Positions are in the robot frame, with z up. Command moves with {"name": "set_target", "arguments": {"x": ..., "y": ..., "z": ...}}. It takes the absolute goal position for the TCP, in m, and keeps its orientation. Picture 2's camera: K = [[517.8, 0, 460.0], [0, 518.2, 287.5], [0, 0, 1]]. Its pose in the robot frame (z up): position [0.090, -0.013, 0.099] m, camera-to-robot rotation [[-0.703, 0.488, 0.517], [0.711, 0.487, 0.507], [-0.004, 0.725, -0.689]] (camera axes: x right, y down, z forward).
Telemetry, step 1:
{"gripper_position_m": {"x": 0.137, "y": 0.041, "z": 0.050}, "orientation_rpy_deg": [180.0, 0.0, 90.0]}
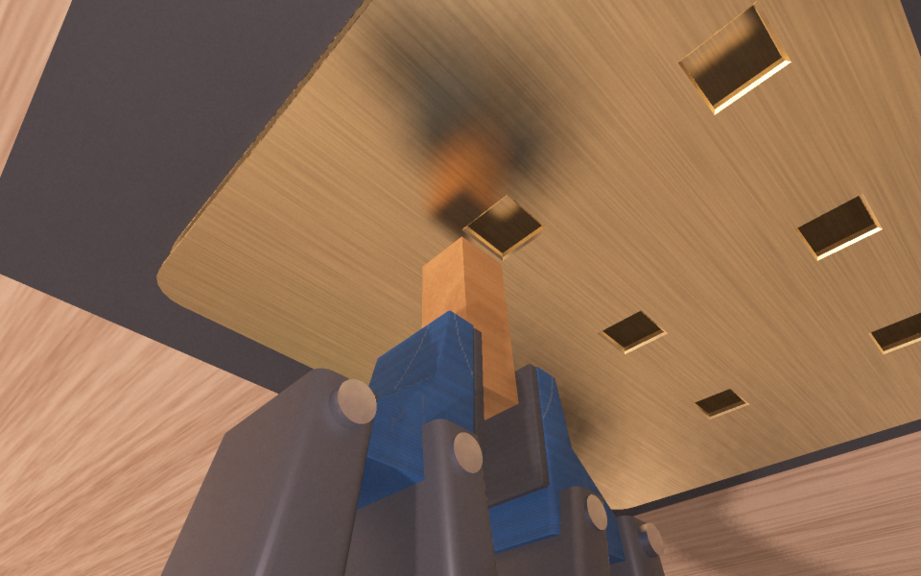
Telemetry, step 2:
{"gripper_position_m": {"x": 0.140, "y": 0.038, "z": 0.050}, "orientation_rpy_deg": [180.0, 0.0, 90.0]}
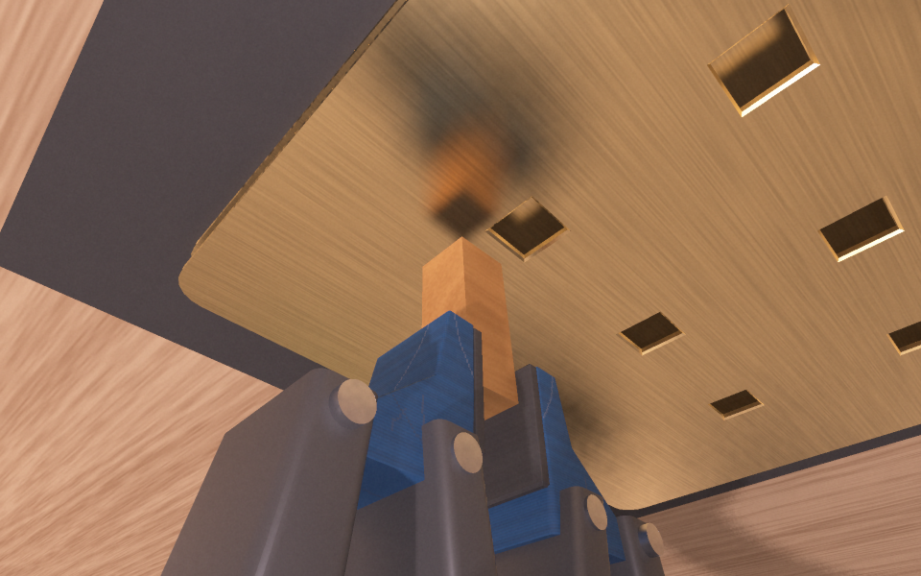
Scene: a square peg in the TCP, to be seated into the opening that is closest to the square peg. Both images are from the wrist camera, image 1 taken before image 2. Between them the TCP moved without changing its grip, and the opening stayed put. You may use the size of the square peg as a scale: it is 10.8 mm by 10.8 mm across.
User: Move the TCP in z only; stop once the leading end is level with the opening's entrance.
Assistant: {"name": "set_target", "arguments": {"x": 0.140, "y": 0.038, "z": 0.043}}
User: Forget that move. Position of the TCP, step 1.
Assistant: {"x": 0.137, "y": 0.041, "z": 0.050}
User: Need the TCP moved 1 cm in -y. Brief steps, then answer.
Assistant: Now at {"x": 0.140, "y": 0.038, "z": 0.050}
Move by {"x": 0.000, "y": -0.010, "z": 0.000}
x: 0.140 + 0.000 = 0.140
y: 0.038 - 0.010 = 0.028
z: 0.050 + 0.000 = 0.050
Final answer: {"name": "set_target", "arguments": {"x": 0.140, "y": 0.028, "z": 0.050}}
